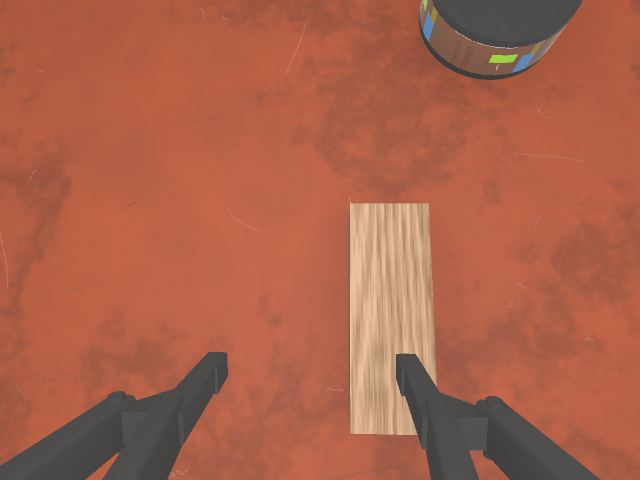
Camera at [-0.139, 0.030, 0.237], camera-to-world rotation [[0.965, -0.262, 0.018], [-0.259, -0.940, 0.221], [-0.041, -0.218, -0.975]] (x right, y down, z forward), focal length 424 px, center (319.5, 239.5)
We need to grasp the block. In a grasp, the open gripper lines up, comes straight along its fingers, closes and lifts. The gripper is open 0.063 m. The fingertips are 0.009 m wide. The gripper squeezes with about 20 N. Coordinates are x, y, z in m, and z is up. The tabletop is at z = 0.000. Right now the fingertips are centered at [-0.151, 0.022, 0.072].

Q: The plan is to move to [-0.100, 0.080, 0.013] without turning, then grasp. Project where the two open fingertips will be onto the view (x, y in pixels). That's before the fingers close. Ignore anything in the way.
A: [323, 224] and [440, 224]

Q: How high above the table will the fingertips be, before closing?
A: 0.013 m

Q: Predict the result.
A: It's held firmly, and lifts cleanly.
